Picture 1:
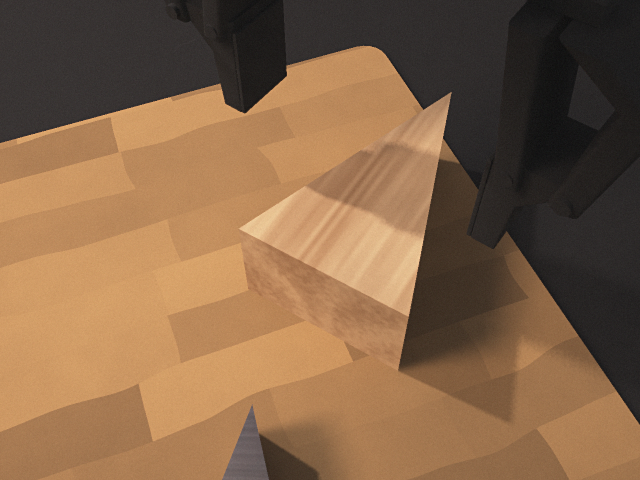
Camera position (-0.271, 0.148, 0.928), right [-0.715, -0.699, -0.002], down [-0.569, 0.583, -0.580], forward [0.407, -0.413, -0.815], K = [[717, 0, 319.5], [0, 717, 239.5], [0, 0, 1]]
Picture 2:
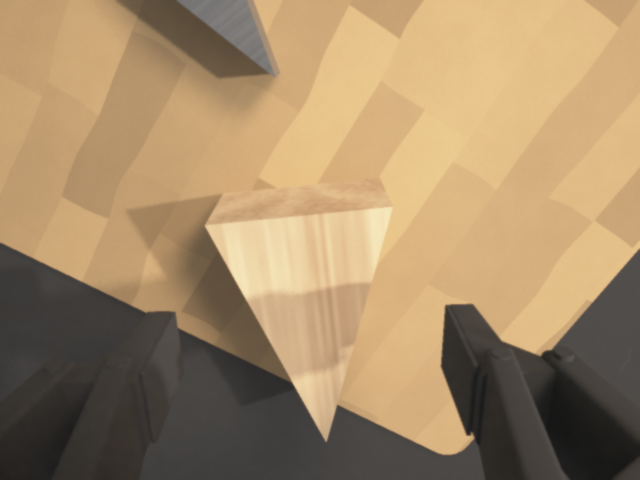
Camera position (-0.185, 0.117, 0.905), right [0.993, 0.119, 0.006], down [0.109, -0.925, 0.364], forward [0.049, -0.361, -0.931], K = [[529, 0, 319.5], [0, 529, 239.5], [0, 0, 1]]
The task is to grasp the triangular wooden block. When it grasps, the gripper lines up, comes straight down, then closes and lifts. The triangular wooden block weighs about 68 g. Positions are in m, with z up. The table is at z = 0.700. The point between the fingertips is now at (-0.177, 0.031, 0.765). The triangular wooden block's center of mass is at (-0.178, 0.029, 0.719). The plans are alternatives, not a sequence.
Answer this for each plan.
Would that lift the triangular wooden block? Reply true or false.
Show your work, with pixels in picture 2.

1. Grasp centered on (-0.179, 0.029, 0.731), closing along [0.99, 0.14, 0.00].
Open fingertips: (198, 293) and (416, 288)
Their height above the table: 0.031 m
Way in: clear.
The fingers overlap it by 0.007 m from their tips.
Width at the pads: 0.048 m
Once gripped, the pads press on it about 20° from head-on.
Weight: about 68 g
Center of mass: (309, 277), 0.000 m horizontally from the middle of where it's gripped
The pads can hold that.
Answer: true

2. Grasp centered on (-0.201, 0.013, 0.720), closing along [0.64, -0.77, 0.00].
Open fingertips: (182, 229) and (302, 379)
Their height above the table: 0.020 m
Way in: a finger hits the triangular wooden block at (306, 405).
Answer: false
